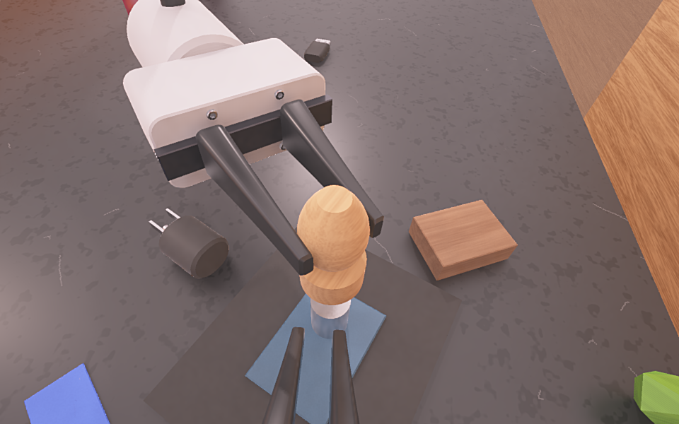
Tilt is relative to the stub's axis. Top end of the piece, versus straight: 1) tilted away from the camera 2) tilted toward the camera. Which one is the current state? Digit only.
2
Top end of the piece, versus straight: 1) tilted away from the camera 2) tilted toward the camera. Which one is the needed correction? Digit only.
1
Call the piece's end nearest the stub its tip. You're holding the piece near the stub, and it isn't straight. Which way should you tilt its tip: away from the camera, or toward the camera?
toward
